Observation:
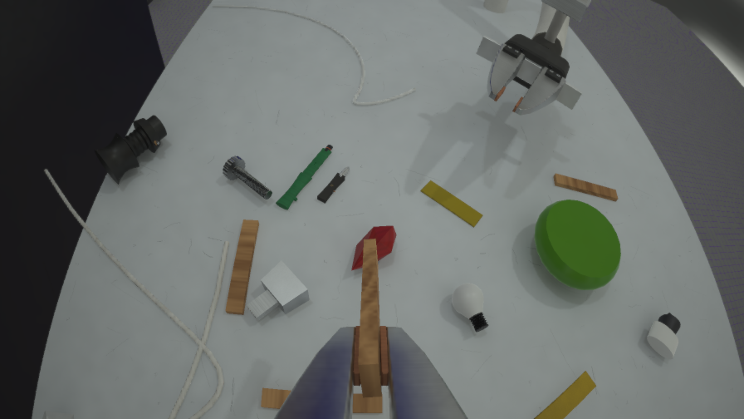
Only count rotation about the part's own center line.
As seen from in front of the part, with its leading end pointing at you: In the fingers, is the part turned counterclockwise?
No
